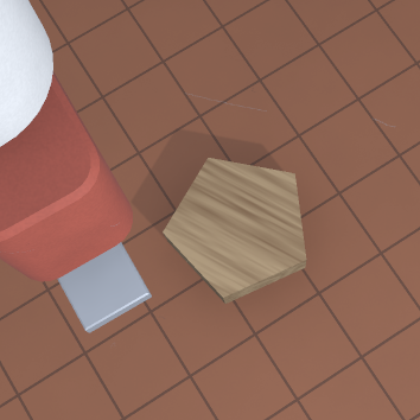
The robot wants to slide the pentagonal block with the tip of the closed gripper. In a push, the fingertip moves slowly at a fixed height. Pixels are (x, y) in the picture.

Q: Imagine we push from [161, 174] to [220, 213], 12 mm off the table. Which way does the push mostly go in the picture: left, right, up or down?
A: right

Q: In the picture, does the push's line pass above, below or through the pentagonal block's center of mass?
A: Through it

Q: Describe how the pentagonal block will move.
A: It slides along with almost no turn.
